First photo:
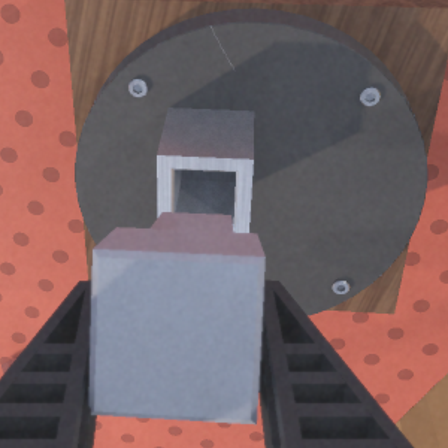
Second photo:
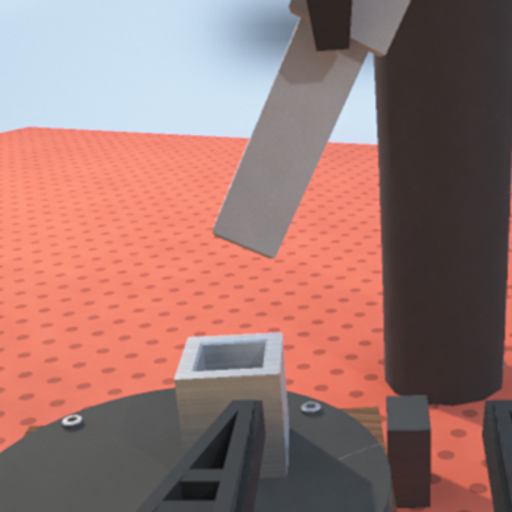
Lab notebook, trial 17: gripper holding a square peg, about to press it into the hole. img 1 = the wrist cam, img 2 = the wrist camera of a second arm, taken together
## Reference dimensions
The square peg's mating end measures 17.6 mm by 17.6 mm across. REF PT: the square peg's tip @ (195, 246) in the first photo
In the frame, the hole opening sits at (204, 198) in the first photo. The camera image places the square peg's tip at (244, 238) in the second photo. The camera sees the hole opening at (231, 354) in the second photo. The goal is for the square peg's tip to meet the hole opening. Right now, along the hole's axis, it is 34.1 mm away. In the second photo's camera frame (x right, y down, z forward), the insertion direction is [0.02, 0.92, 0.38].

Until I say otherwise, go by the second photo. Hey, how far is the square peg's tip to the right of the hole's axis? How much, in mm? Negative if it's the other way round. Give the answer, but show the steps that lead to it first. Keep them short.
Tip at (244, 238), hole at (231, 354)
Gap along the axis ≈ 34.1 mm
Pushed straight in, it lands at (254, 353)
Its miss has a component of 22.9 px right
Scale that way ≈ 3.54 px/mm
Offset = 22.9 / 3.54 = 6.5 mm
Answer: 6.5
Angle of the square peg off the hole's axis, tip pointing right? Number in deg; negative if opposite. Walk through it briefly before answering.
Tip at (244, 238)
50 mm back along its center line: (320, 64)
If it were straight, that would be at (227, 43)
The difference has a component of 89.8 px right
At about 4.04 px/mm, that's 89.8 / 4.04 = 22.2 mm
Its tail end leans asin(22.2 / 50) = 26° that way, so its tip points left
Answer: -26
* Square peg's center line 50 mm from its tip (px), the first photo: (186, 287)
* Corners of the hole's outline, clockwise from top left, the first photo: (173, 170), (236, 173), (233, 225), (173, 222)
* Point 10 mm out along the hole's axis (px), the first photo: (201, 216)
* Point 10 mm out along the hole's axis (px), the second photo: (228, 322)
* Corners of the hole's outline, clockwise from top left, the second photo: (202, 342), (265, 339), (262, 366), (194, 370)
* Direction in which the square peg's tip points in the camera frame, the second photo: [-0.43, 0.84, 0.34]
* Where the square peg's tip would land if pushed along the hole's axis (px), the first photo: (203, 180)
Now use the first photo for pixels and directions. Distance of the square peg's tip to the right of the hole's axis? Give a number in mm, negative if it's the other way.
-0.8
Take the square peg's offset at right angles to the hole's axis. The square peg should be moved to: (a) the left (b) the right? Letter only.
b
